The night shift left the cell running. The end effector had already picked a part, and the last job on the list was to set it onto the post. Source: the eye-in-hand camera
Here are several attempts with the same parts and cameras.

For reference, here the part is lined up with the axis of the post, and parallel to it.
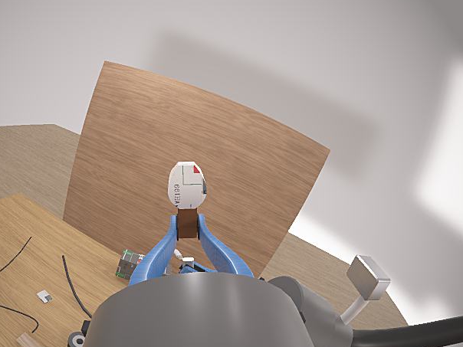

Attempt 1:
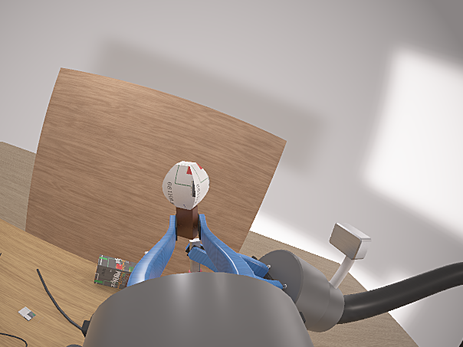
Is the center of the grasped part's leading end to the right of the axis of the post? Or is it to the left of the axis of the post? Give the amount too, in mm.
Left, 6 mm

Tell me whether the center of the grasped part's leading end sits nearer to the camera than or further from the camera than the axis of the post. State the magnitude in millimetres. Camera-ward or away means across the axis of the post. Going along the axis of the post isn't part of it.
Nearer, 11 mm

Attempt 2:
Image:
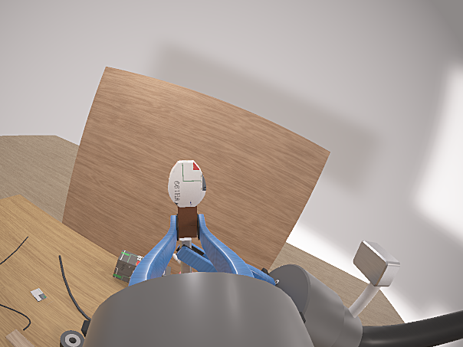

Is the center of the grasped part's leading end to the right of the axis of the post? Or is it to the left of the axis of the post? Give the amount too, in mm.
Right, 2 mm

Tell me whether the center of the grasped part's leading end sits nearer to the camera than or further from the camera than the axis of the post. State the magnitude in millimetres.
0 mm

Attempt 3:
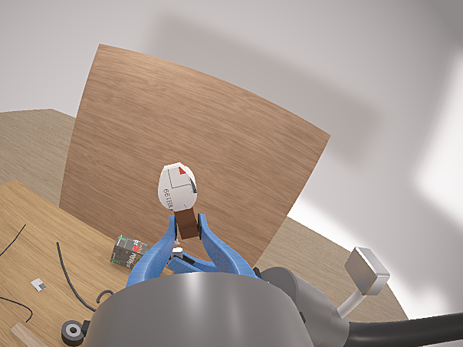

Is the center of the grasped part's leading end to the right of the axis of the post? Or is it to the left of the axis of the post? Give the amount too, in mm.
Right, 10 mm

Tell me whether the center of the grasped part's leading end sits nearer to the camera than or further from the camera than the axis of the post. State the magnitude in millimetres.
Further, 4 mm

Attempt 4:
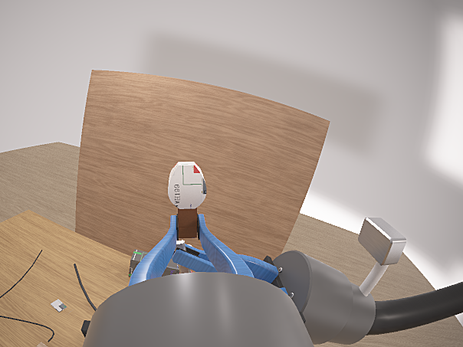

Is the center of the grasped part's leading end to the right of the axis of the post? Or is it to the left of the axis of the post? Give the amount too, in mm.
Right, 8 mm

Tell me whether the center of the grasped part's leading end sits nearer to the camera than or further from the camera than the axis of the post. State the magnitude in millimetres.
Nearer, 1 mm

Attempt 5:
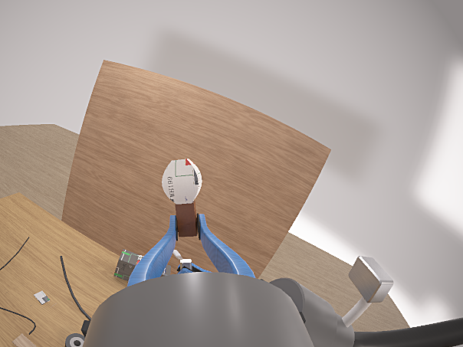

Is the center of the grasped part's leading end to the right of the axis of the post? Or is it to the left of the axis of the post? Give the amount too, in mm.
Right, 2 mm

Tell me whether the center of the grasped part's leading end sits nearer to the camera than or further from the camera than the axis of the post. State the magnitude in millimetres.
Further, 3 mm

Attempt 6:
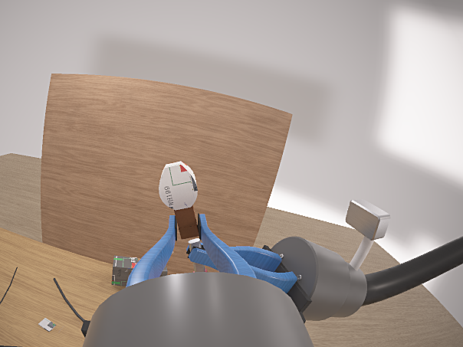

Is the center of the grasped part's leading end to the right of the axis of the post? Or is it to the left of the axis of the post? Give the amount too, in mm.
Left, 2 mm

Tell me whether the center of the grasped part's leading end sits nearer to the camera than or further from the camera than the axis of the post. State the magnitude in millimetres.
Further, 1 mm

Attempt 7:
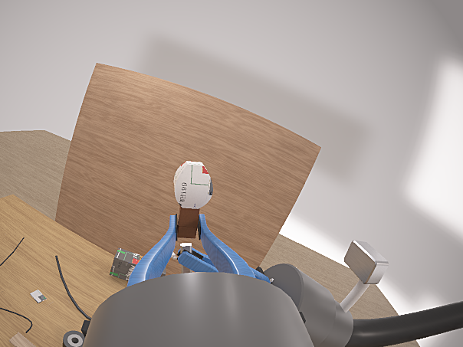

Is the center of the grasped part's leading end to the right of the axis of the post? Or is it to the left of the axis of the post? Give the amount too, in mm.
0 mm

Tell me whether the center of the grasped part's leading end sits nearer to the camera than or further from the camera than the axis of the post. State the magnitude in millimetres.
Nearer, 5 mm
